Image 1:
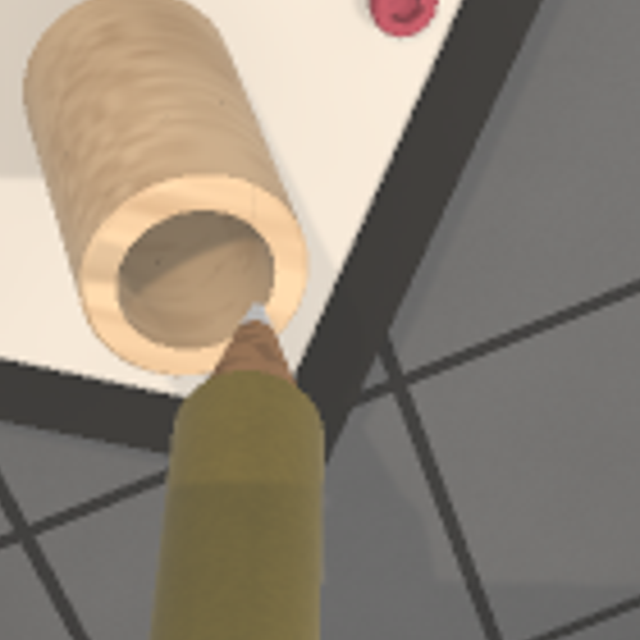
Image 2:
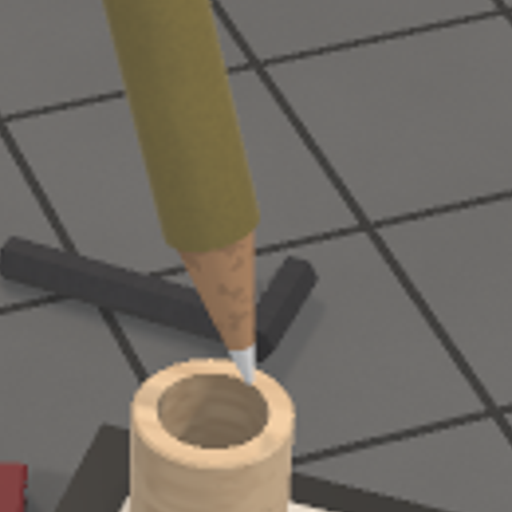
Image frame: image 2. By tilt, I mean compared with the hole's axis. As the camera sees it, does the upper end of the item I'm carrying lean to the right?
No
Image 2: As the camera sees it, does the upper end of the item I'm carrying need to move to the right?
Yes
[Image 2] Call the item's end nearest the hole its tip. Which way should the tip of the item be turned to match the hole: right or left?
Left
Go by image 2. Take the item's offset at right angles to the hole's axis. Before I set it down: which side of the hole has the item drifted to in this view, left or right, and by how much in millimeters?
Right, 4 millimeters
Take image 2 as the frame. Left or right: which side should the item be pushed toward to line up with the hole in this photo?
left
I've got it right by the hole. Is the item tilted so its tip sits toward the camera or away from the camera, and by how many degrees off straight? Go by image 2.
Tip toward the camera, 7°
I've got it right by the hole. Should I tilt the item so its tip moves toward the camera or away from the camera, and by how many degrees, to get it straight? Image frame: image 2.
Tip away from the camera, 7°
